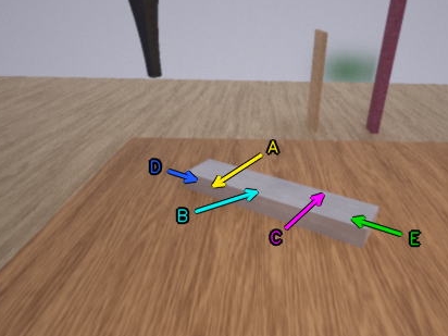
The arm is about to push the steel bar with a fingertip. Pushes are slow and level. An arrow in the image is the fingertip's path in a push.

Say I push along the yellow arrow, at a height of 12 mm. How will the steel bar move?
It slides, and turns counterclockwise by about 25° (seen from above).
